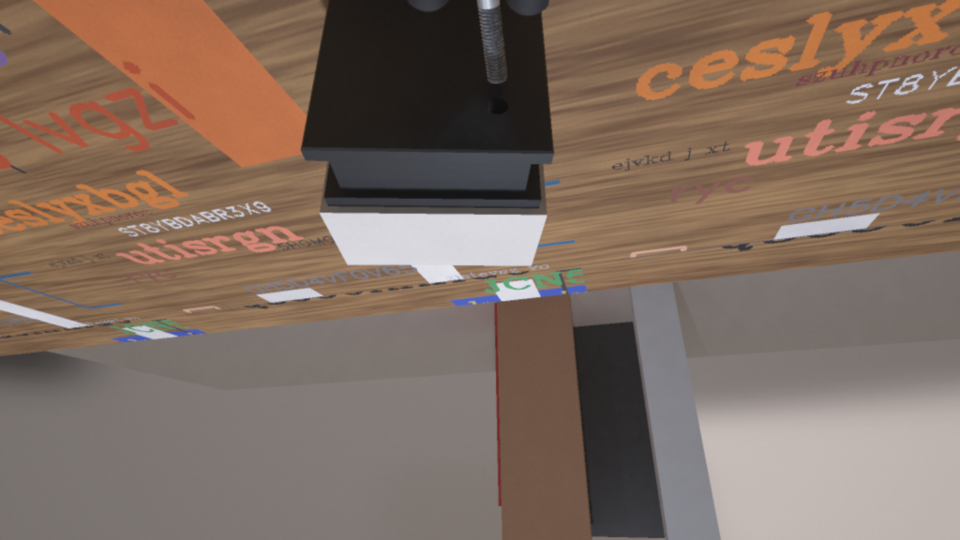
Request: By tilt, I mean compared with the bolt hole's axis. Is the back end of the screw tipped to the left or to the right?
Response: left
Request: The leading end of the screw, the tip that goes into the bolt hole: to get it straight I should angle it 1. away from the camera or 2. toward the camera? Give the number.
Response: 1
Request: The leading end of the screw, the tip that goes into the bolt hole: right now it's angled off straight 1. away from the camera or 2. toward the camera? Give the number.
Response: 2
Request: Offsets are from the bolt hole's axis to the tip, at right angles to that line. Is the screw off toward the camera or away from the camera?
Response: away from the camera
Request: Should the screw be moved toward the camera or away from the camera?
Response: toward the camera
